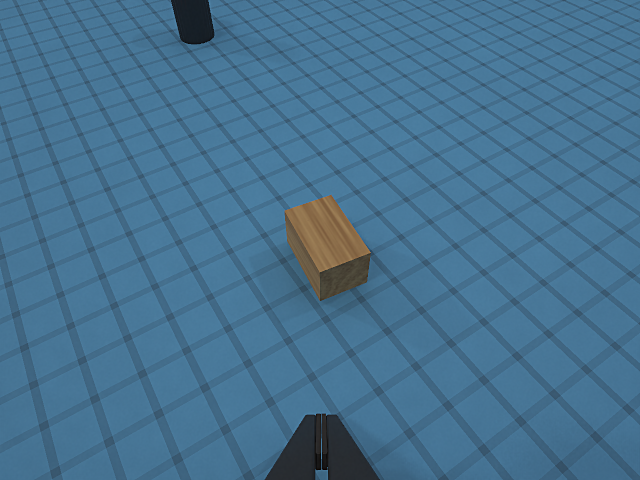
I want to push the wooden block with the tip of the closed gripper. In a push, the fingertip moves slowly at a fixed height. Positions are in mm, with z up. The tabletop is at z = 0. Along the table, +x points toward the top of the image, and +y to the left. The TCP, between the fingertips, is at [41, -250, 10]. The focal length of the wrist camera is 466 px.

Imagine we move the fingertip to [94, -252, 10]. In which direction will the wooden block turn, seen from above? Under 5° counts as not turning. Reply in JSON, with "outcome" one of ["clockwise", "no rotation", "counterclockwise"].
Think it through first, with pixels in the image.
The push goes from [321, 420] to [325, 277].
In the image, it goes mostly up.
The center of mass is at [325, 246].
The push's line passes through the center of mass.
Pushing up, through the center of mass, slides it with almost no turn.
Answer: {"outcome": "no rotation"}

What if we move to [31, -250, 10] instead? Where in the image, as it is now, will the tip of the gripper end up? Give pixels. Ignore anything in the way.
[321, 454]
